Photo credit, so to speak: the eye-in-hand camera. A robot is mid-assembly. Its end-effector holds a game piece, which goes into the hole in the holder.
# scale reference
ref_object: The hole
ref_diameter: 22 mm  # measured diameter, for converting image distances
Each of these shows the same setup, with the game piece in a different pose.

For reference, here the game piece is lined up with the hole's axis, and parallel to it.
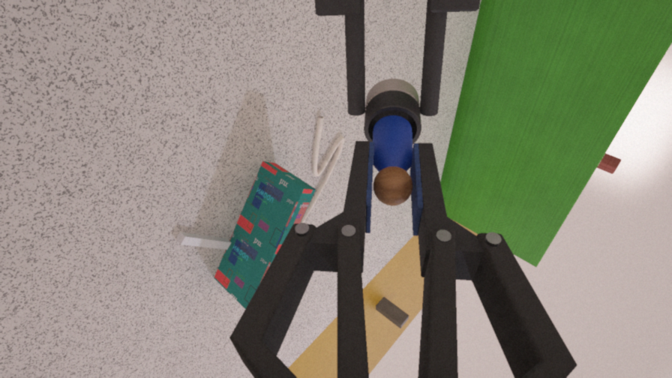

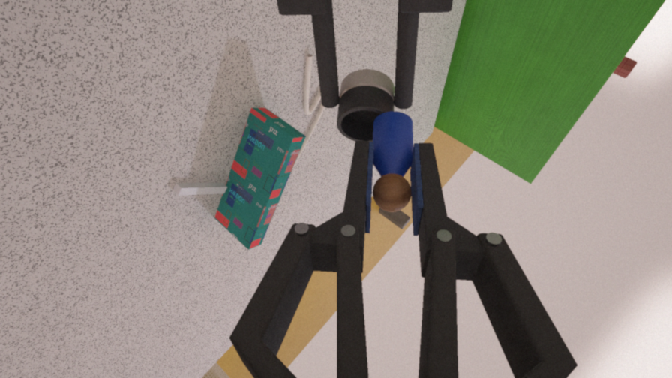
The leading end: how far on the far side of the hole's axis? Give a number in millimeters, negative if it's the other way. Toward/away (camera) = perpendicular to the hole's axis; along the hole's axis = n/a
-3.0

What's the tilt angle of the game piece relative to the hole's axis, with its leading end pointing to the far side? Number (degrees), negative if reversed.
0

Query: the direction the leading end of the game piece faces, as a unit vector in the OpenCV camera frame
[0.09, -0.87, 0.49]

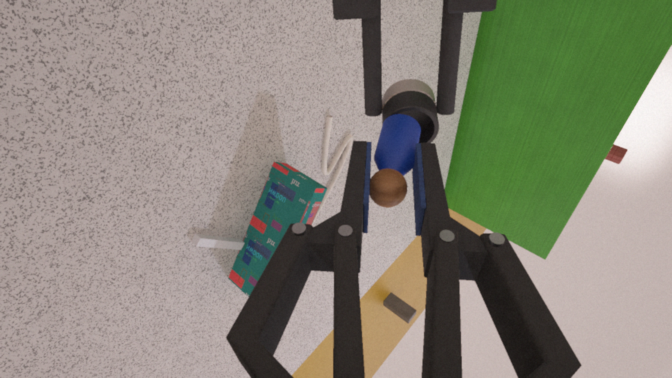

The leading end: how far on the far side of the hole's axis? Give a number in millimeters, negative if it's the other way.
-4.1

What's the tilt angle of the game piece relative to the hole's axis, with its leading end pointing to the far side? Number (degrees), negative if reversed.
-3

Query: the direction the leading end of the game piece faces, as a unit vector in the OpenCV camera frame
[0.25, -0.76, 0.60]

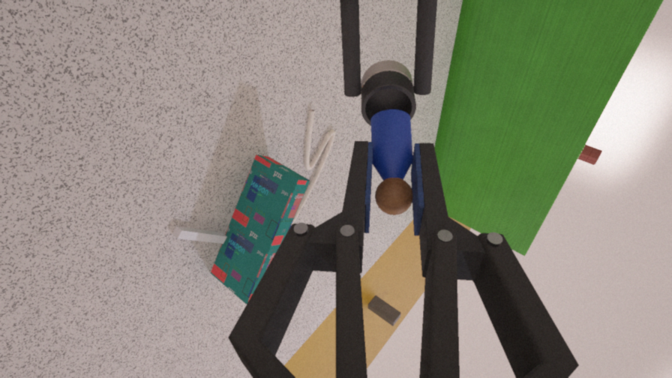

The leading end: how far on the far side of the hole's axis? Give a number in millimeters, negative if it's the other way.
-5.1

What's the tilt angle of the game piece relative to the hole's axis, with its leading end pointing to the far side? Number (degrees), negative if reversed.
-25

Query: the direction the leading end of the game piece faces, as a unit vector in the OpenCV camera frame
[0.00, -0.95, 0.32]

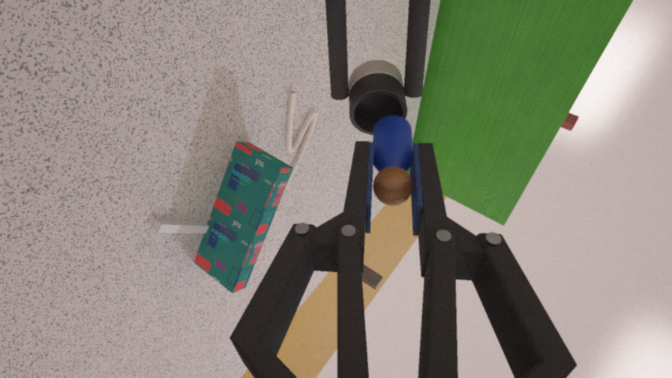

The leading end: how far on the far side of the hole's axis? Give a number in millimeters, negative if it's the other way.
7.5

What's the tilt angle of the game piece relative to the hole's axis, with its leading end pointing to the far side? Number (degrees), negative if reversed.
6

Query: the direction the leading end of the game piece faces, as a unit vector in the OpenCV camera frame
[0.09, -0.72, 0.69]

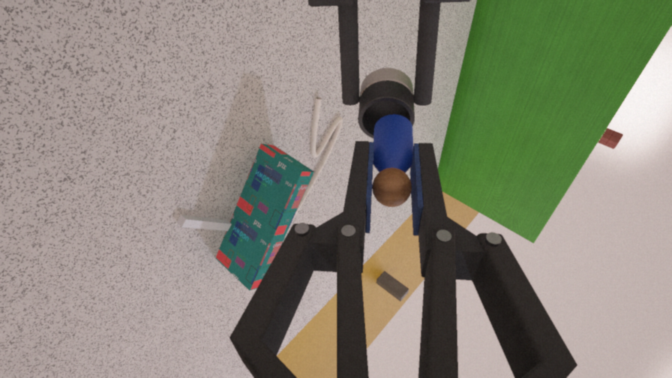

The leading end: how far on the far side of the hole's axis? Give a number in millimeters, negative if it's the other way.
1.1

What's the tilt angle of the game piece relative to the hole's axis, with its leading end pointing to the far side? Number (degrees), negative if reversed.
1

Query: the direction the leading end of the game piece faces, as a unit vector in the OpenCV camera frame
[0.11, -0.75, 0.65]

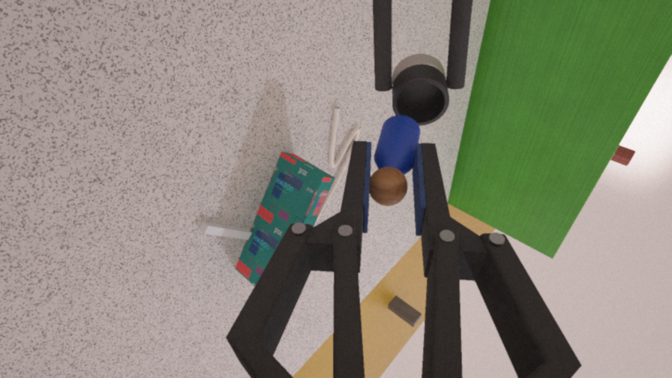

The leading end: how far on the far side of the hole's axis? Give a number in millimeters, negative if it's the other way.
4.2

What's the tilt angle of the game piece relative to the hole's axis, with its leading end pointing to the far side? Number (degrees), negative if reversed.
0

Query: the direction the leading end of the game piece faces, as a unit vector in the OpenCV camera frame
[0.26, -0.72, 0.64]

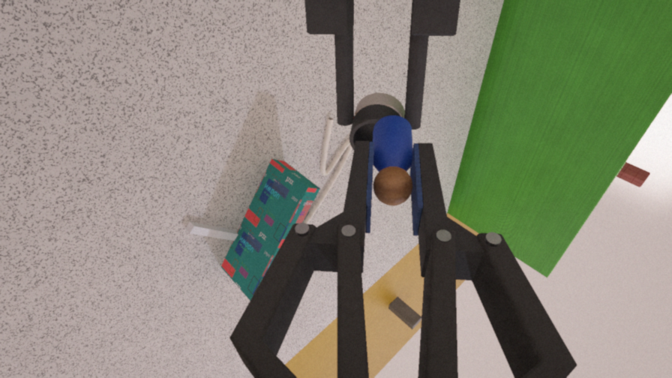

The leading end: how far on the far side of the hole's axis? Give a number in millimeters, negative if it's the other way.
-12.2

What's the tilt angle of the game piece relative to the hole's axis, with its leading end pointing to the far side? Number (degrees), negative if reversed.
1

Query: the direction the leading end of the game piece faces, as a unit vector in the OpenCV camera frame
[0.09, -0.72, 0.69]
